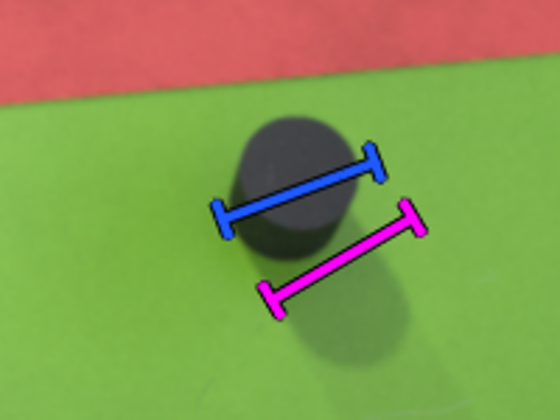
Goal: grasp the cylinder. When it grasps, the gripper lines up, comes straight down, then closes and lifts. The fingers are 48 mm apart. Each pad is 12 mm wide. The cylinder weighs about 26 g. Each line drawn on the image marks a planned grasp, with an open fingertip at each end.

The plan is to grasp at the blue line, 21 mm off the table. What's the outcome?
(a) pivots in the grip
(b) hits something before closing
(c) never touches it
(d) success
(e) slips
d
